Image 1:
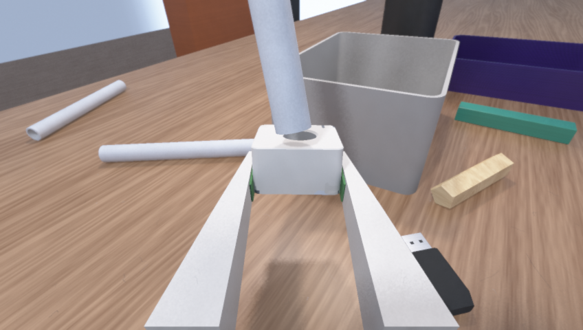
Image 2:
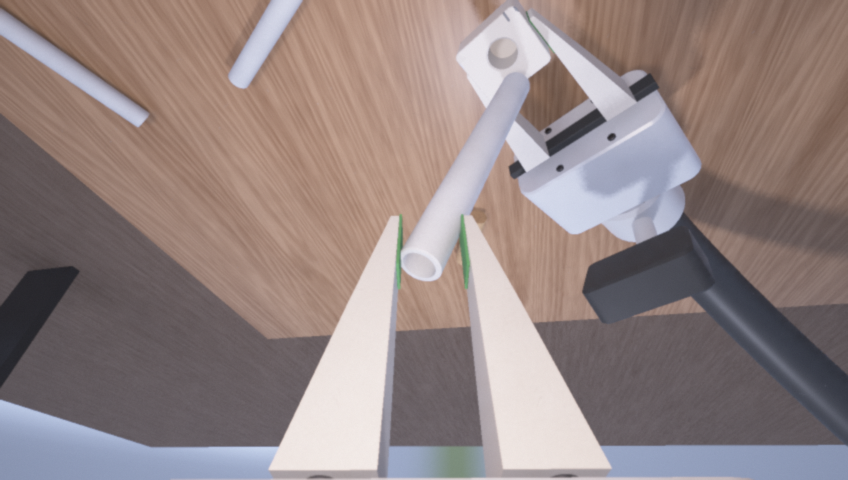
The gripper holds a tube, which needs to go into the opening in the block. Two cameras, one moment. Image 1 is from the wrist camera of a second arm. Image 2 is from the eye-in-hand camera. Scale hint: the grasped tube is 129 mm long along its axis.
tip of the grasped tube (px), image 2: (515, 86)
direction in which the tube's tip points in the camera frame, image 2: [0.37, -0.66, 0.65]
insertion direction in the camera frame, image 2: [0.16, -0.66, 0.73]
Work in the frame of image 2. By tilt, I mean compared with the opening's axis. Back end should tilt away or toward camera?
toward
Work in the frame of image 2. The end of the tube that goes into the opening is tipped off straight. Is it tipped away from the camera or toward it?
toward
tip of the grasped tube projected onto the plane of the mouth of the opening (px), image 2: (515, 81)
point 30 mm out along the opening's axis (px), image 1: (300, 62)
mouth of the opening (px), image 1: (299, 134)
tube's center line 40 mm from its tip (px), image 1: (272, 16)
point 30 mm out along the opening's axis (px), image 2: (501, 77)
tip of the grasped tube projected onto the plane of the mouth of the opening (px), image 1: (293, 145)
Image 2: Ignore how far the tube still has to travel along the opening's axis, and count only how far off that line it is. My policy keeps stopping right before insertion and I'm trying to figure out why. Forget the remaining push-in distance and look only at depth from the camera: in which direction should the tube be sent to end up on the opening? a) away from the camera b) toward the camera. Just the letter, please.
b
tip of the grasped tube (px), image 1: (293, 129)
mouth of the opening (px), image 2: (502, 54)
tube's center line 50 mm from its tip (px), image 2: (489, 135)
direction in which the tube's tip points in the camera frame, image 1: [0.19, 0.94, 0.30]
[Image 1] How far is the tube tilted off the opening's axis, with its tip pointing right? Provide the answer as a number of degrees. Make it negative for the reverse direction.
11
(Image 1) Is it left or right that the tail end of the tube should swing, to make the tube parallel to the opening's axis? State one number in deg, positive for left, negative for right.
-11
